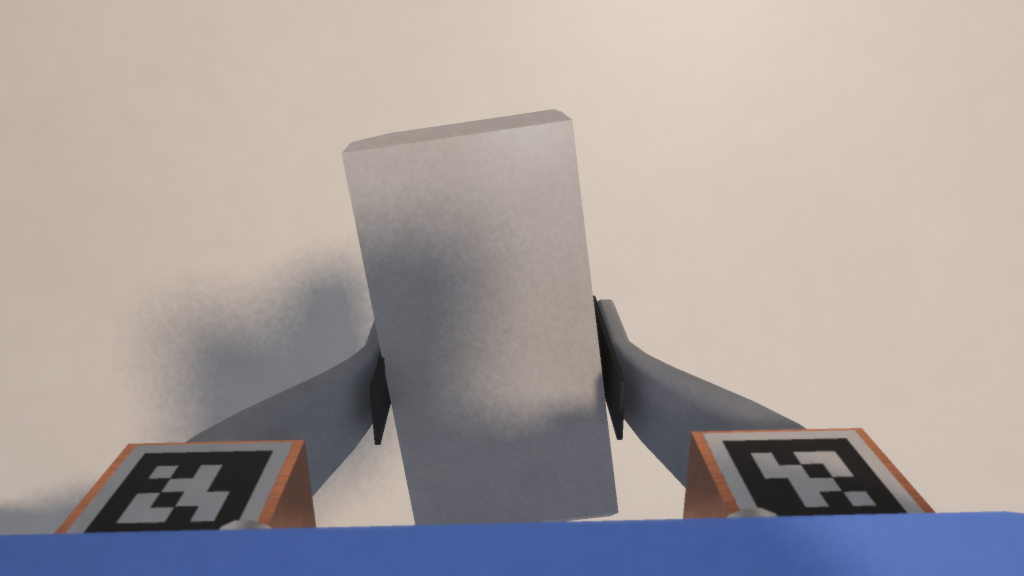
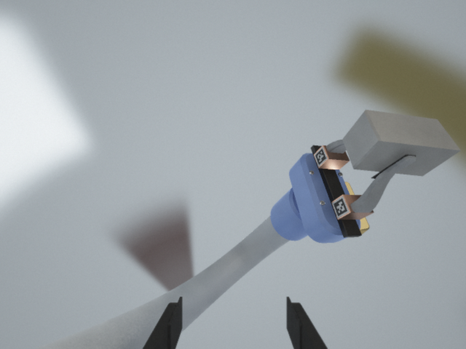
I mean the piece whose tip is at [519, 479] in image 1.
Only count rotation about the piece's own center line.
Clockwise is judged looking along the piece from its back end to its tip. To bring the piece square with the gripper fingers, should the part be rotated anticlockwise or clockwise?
anticlockwise
